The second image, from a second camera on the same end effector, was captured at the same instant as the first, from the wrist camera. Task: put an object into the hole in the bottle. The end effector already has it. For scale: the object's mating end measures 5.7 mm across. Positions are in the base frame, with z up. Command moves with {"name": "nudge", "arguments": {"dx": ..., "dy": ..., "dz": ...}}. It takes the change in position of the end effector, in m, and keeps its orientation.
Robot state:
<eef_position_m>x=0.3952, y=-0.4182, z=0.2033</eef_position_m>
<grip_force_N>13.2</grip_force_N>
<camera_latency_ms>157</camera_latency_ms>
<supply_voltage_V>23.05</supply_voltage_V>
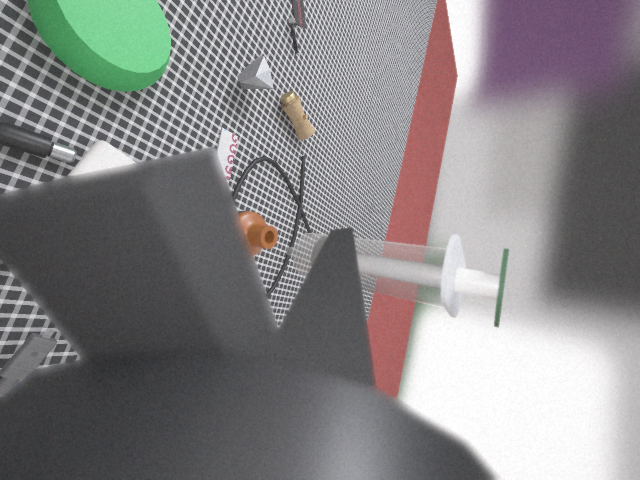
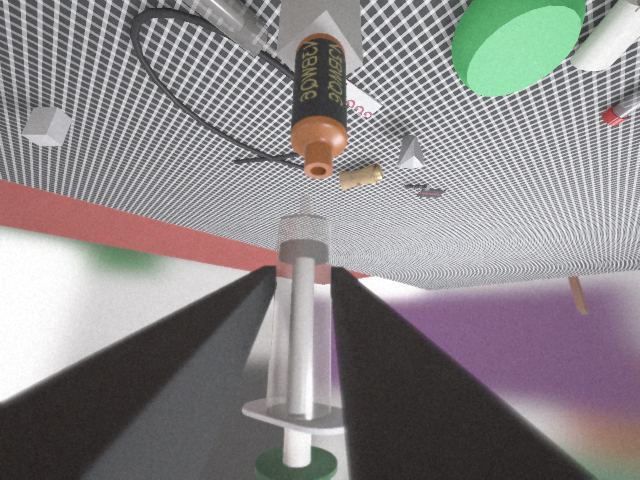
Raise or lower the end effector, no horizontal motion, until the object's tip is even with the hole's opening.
{"name": "nudge", "arguments": {"dx": 0.0000, "dy": 0.0000, "dz": -0.0157}}
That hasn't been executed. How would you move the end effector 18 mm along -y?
{"name": "nudge", "arguments": {"dx": 0.0000, "dy": -0.0180, "dz": 0.0000}}
